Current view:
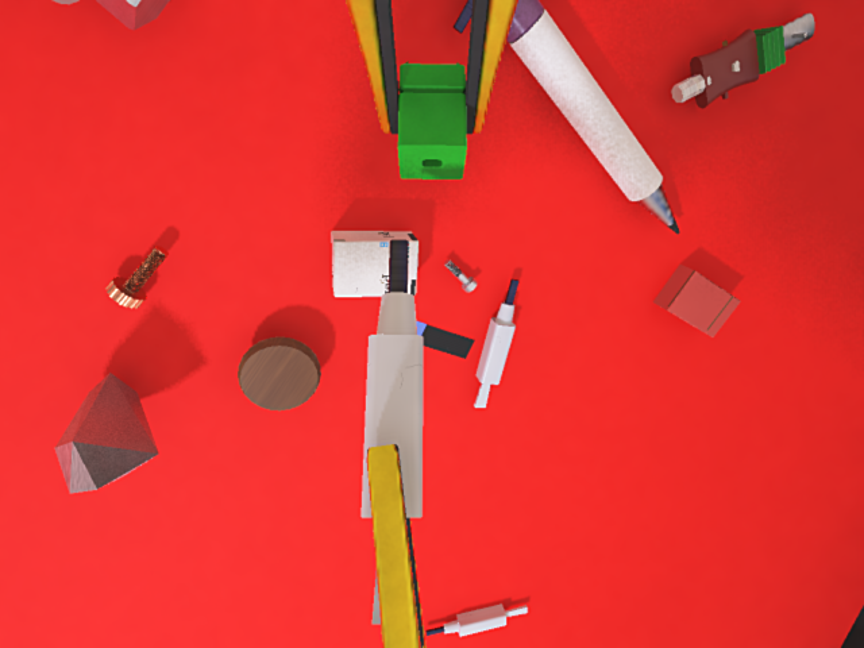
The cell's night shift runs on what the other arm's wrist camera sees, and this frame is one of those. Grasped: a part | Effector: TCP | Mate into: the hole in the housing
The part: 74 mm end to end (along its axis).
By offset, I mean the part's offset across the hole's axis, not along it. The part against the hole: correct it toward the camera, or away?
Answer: away
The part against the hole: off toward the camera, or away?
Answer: toward the camera
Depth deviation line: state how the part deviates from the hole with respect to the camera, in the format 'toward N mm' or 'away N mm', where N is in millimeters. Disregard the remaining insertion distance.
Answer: toward 1.5 mm
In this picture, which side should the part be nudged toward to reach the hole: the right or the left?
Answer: It should be nudged toward the right.
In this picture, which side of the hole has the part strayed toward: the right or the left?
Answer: It has strayed toward the left.
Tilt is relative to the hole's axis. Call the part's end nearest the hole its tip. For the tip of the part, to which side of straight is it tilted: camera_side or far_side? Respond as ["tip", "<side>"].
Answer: ["tip", "far_side"]
